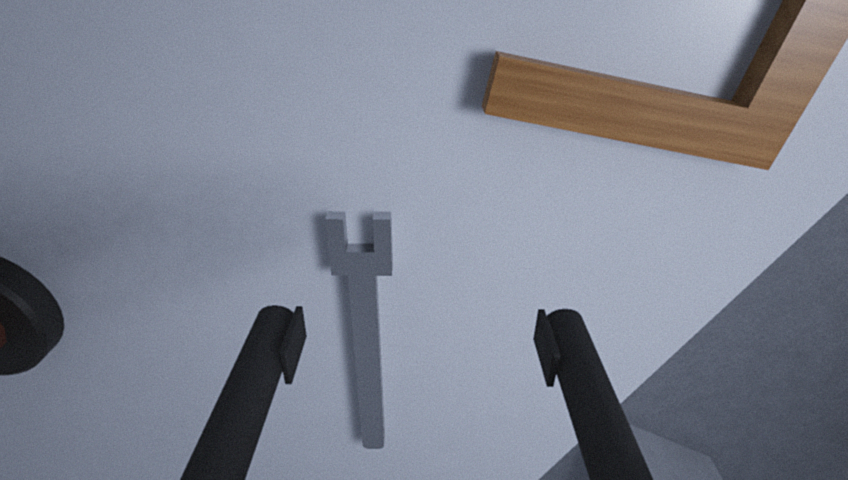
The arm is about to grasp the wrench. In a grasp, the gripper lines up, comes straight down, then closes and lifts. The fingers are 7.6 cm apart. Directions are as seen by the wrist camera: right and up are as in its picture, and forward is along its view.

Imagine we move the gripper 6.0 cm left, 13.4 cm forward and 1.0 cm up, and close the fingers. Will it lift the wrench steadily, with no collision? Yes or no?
No

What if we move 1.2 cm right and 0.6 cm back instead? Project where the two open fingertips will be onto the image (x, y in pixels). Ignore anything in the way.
(336, 324) and (575, 326)

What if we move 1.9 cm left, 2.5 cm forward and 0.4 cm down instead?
(272, 320) and (470, 322)

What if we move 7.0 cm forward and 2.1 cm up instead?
(341, 252) and (501, 254)

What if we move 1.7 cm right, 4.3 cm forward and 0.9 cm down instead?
(371, 325) and (551, 327)
